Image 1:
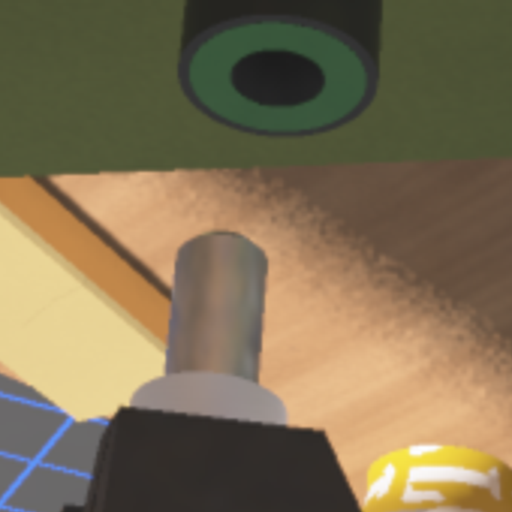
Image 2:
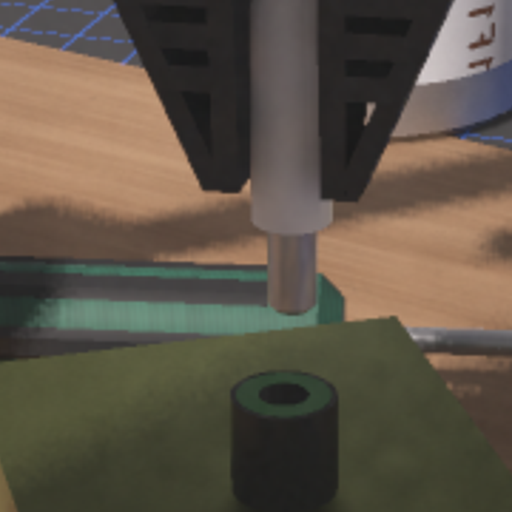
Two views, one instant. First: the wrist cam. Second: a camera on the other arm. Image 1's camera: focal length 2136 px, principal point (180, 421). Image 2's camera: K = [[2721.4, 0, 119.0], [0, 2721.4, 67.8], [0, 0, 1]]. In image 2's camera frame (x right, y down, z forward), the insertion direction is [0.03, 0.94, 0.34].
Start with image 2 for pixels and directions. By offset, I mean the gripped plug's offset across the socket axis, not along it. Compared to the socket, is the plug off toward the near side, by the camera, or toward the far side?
Toward the near side, 2 mm.
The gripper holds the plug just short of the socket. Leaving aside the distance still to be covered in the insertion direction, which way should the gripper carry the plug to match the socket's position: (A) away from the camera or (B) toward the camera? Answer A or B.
A
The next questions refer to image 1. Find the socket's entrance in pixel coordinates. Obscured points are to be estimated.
(277, 78)
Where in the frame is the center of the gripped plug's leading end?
(223, 247)
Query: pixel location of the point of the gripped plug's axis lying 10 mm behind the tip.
(209, 395)
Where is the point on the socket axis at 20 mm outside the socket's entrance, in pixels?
(255, 360)
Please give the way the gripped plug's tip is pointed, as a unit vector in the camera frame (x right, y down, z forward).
[0.09, -0.88, 0.46]
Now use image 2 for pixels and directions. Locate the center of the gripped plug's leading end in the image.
(292, 308)
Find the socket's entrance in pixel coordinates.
(283, 394)
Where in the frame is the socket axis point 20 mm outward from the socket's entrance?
(282, 234)
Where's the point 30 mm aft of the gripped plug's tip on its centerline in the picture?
(291, 57)
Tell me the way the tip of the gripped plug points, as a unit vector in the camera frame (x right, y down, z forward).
[0.03, 0.94, 0.34]
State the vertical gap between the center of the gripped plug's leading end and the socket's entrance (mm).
12 mm
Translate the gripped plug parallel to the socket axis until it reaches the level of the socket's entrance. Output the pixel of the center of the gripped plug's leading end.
(293, 404)
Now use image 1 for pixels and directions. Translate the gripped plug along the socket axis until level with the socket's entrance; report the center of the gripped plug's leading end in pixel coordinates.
(237, 84)
